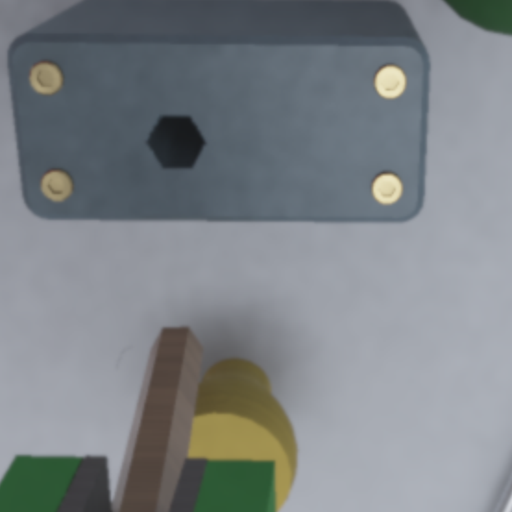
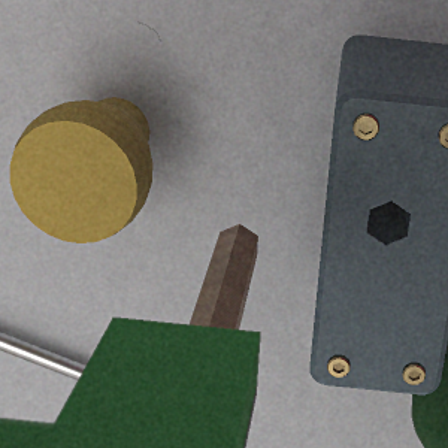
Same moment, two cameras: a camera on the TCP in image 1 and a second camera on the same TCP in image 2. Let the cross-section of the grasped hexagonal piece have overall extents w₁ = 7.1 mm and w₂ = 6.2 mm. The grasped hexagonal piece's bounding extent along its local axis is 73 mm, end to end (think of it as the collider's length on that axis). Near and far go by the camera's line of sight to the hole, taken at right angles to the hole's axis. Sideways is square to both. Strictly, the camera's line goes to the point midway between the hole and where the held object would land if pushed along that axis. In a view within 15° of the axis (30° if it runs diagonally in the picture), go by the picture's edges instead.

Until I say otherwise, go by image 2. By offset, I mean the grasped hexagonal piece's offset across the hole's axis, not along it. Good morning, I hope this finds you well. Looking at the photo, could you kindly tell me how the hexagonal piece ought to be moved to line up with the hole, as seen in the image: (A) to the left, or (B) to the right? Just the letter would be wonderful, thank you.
B
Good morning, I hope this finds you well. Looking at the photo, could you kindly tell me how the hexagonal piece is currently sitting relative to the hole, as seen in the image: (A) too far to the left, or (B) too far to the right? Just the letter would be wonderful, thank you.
A
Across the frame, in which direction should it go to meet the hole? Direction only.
right
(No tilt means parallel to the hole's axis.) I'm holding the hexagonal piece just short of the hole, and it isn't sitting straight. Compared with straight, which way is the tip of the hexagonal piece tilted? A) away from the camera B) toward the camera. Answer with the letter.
B
